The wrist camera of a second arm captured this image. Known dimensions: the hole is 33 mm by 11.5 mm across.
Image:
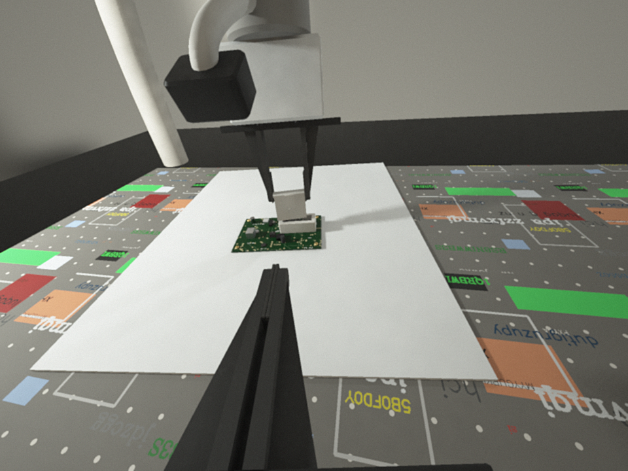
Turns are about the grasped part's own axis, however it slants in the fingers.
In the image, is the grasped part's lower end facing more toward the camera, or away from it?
Away
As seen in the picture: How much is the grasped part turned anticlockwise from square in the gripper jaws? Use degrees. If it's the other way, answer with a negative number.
10
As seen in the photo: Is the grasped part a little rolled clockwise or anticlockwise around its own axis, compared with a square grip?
Anticlockwise
